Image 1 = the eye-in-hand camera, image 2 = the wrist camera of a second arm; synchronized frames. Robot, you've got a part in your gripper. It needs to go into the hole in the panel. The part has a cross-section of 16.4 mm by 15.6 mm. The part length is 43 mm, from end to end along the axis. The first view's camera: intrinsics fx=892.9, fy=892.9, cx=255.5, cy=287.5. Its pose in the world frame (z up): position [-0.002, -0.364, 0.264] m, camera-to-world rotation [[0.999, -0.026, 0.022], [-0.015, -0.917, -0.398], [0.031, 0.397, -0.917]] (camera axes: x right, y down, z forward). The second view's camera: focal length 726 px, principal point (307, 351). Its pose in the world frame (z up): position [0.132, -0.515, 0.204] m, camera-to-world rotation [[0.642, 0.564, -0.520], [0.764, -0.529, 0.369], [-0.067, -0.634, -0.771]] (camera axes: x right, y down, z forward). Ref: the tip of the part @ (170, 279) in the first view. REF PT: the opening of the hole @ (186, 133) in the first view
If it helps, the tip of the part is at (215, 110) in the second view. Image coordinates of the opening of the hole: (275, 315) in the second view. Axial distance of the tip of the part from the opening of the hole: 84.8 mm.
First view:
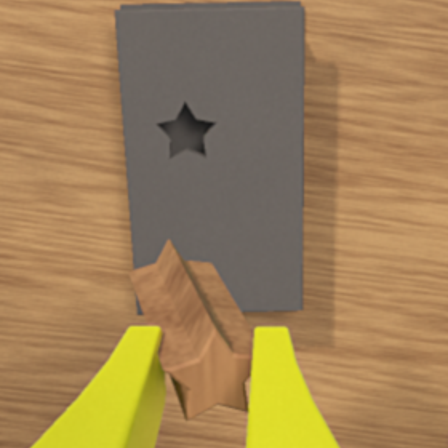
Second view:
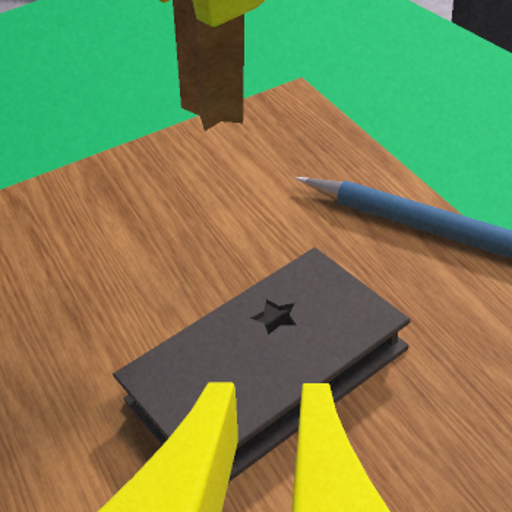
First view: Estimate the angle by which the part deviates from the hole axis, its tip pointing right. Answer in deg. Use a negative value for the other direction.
-13

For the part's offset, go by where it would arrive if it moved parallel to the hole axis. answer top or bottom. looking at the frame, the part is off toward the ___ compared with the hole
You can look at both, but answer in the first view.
bottom

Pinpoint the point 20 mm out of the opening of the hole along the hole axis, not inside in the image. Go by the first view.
(183, 151)

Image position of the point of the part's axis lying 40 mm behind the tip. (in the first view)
(213, 371)

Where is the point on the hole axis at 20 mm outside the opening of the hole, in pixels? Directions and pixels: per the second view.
(269, 275)

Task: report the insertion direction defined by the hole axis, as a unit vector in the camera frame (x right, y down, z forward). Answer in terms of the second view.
[0.07, 0.63, 0.77]

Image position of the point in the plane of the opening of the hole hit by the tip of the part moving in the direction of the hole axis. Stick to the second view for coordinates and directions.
(255, 328)

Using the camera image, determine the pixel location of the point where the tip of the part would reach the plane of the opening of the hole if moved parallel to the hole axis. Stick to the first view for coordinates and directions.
(187, 163)

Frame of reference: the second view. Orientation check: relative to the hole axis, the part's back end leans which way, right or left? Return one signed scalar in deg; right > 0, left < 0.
7
